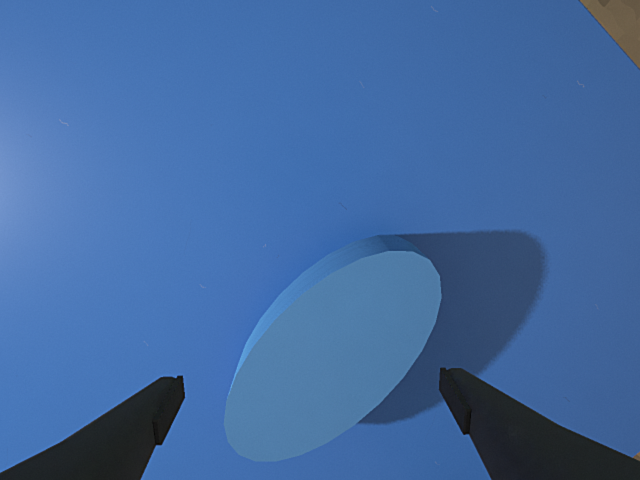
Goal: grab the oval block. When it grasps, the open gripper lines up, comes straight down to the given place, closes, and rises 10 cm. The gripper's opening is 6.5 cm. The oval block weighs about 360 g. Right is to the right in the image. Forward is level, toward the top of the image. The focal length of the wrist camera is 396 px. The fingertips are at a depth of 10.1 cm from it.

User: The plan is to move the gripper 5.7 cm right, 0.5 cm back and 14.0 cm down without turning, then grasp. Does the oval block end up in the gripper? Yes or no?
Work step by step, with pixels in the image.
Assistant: Open fingertips: [349, 255] and [456, 252]
Their height above the table: 1.3 cm
Way in: a finger hits the oval block at [353, 262].
Answer: No
